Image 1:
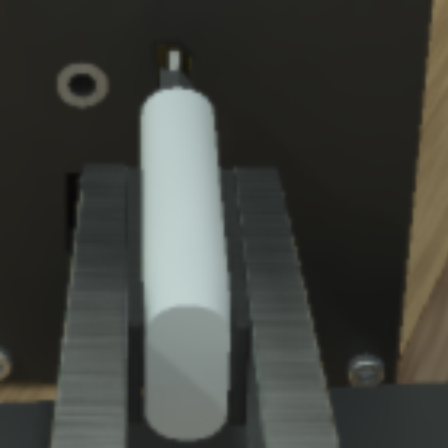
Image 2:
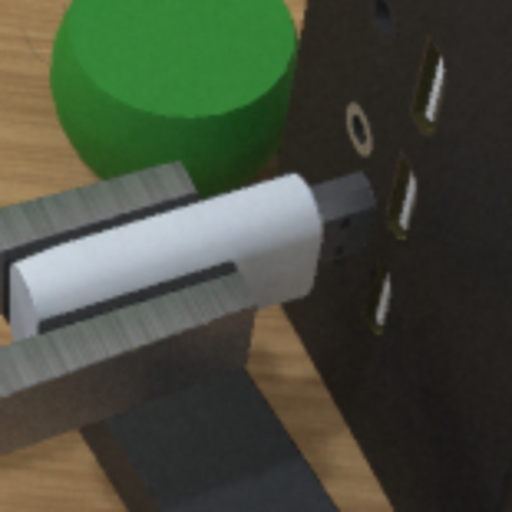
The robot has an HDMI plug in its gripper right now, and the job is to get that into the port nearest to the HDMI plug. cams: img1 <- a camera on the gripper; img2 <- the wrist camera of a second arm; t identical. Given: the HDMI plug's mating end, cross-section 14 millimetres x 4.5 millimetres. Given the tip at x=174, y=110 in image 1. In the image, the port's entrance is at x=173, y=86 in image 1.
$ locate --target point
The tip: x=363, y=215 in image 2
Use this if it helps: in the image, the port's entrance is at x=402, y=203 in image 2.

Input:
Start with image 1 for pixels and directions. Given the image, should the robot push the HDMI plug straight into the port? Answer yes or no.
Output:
Yes. It's lined up and straight, so slide it straight in.
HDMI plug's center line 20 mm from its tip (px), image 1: x=179, y=201
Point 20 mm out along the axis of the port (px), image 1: x=177, y=172
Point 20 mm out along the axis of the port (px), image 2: x=268, y=245
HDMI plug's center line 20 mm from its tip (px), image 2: x=227, y=258
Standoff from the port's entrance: 5.9 mm
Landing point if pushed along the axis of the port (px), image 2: x=402, y=203
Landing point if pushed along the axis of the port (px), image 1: x=173, y=86
